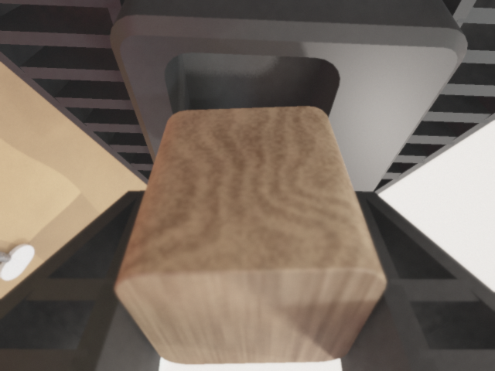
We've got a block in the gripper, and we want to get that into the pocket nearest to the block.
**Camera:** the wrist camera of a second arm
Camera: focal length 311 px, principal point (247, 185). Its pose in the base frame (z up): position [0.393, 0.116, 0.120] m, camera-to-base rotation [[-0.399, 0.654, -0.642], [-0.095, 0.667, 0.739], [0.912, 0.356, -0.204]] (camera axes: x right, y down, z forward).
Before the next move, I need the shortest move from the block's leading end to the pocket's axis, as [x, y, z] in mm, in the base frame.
[0.6, -3.3, -0.1]

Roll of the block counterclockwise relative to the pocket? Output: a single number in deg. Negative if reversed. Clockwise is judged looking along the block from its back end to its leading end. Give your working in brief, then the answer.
Across its leading end, its midline runs from (177, 173) to (321, 169)
Matched to the pocket, that would run from (176, 170) to (320, 172)
So it's rolled about 4° counterclockwise
So: 4

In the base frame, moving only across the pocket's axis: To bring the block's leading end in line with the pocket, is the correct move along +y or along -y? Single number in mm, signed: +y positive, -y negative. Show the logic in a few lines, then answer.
Move right ≈ 0.0 mm, along [-0.38, -0.08, 0.92]
Move to the far side ≈ -3.4 mm, along [-0.17, 0.99, 0.02]
y: 0.0 × -0.08 + -3.4 × 0.99 = -3.4 mm
So: -3.4

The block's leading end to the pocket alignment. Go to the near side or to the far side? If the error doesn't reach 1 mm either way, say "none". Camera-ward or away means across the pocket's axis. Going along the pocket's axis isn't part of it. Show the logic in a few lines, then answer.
Leading end at (249, 171), pocket at (250, 123)
Gap along the axis ≈ 7.8 mm
Pushed straight in, it lands at (250, 136)
Its miss has a component of 13.4 px to the far side
Scale that way ≈ 3.93 px/mm
Offset = 13.4 / 3.93 = 3.4 mm
So: Near side

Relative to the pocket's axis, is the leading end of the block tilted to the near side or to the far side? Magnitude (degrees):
Far side, 12°

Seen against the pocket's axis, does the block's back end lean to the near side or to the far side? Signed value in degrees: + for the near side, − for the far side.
12

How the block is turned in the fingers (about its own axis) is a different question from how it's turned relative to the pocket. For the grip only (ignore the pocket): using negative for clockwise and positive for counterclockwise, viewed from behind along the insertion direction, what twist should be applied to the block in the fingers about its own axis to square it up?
-2°

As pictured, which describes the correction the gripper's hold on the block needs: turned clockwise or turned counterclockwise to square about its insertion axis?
It needs to be turned clockwise.

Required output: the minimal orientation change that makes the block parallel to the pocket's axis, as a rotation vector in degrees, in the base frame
[-5, 1, 11]

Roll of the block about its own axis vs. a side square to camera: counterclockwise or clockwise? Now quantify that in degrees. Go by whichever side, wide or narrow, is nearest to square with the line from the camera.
Counterclockwise, 1°

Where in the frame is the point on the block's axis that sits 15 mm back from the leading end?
(250, 246)

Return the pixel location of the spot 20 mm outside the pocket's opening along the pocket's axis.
(247, 228)

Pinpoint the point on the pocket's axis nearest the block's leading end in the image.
(249, 158)

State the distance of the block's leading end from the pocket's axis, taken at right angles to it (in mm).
3.4 mm
